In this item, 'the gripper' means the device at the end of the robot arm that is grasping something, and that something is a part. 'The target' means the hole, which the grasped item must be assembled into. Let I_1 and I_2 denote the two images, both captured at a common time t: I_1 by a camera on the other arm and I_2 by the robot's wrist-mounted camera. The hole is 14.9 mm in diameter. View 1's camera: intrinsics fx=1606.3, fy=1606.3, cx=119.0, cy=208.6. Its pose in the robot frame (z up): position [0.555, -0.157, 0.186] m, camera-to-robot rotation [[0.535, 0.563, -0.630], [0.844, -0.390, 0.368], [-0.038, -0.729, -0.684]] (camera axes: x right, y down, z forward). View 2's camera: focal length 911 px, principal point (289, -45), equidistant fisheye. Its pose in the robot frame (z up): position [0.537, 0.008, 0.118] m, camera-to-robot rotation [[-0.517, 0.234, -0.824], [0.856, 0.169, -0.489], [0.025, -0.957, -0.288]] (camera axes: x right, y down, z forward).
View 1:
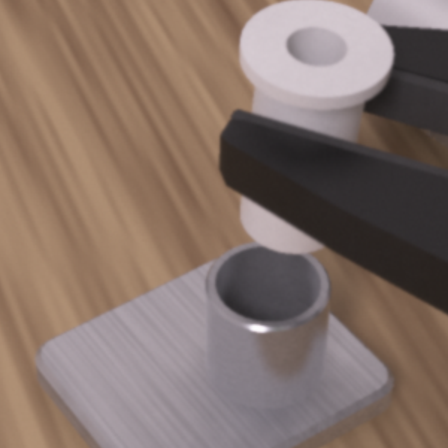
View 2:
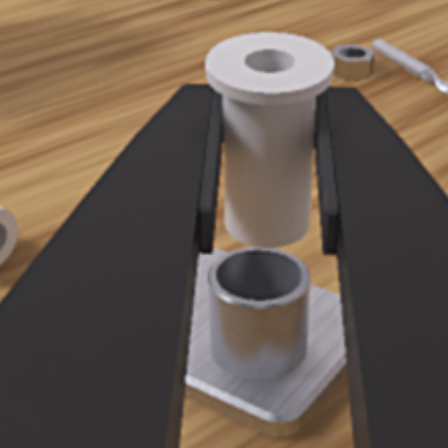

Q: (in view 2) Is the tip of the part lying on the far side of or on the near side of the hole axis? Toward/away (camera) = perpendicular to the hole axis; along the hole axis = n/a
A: Near side
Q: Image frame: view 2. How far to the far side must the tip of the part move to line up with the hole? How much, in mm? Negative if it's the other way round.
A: 2.5
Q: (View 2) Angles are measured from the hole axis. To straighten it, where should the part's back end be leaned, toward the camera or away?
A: It should be leaned away from the camera.
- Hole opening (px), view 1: (268, 283)
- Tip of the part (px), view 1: (290, 216)
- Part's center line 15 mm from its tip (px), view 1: (303, 135)
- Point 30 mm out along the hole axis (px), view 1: (274, 120)
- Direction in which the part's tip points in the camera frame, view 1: [-0.03, 0.70, 0.71]
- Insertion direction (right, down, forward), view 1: [0.04, 0.73, 0.68]
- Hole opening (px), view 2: (259, 274)
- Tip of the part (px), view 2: (267, 221)
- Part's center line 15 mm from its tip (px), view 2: (268, 145)
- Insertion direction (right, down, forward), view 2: [-0.03, 0.96, 0.29]
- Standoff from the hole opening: 12.8 mm
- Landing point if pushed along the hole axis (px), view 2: (266, 283)
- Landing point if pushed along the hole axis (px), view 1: (287, 281)
